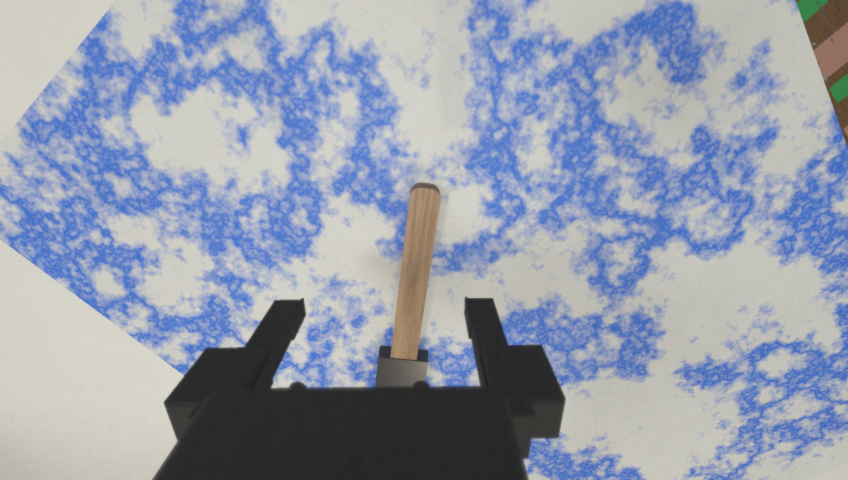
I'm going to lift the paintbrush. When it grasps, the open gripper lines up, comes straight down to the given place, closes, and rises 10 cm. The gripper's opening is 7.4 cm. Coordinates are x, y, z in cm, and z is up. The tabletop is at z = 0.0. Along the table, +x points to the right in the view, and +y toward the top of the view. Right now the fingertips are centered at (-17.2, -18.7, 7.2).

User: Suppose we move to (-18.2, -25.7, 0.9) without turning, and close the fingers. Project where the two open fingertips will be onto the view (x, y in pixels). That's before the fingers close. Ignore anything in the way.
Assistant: (328, 342) and (435, 341)

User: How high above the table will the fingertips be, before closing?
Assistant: 0.9 cm

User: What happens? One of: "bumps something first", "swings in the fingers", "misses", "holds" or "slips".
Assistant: holds
